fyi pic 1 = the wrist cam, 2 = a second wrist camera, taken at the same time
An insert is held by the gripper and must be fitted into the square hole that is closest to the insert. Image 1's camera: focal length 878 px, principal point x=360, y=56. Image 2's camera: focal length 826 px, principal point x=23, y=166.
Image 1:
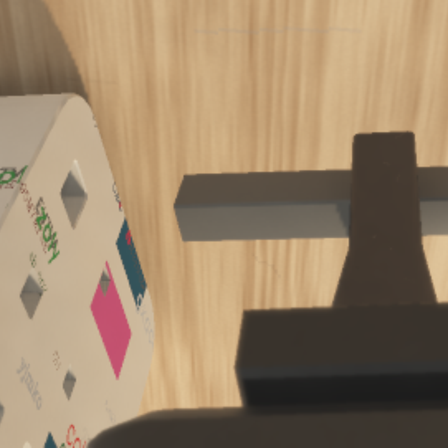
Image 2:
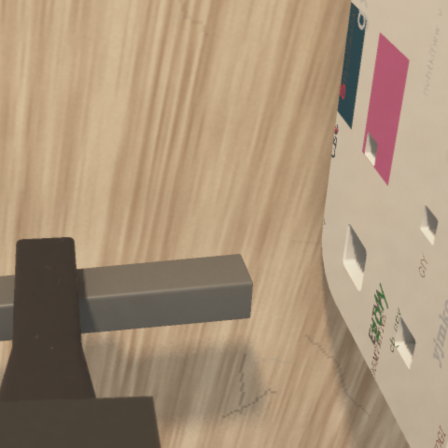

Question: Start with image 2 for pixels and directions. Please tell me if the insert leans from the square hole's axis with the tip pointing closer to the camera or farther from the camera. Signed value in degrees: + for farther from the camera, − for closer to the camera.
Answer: +1
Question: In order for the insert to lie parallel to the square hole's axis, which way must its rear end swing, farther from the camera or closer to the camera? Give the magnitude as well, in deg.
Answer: farther, 1°
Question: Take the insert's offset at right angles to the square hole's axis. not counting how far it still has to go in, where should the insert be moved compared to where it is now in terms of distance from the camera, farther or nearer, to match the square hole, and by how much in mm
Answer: farther, 3 mm
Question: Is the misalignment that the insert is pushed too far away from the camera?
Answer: No
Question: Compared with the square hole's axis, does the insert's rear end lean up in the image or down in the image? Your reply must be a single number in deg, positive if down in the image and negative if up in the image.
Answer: +2
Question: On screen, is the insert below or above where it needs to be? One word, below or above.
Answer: below
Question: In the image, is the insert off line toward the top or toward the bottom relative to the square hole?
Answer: Toward the bottom
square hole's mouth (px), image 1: x=74, y=194
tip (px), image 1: x=183, y=207
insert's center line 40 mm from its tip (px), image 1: x=434, y=200
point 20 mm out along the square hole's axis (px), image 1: x=193, y=189
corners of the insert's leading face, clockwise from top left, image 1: x=184, y=172, x=193, y=209, x=182, y=243, x=172, y=205
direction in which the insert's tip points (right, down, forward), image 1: [-0.99, 0.04, 0.10]
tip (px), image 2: x=245, y=285
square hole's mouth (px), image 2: x=354, y=257
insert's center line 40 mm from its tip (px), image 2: x=4, y=308
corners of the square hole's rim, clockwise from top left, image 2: x=348, y=223, x=366, y=252, x=359, y=291, x=343, y=262
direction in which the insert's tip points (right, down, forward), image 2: [1.00, -0.09, -0.02]
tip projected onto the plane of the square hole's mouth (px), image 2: x=364, y=277
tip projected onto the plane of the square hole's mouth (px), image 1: x=64, y=212
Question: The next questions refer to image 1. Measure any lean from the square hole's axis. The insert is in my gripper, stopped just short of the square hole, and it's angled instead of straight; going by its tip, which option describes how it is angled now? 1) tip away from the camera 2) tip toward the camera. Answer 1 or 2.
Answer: 1
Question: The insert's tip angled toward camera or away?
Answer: away
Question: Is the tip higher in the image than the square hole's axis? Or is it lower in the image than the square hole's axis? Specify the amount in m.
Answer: lower, 0.003 m
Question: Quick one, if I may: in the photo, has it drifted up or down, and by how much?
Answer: Down, 3 mm
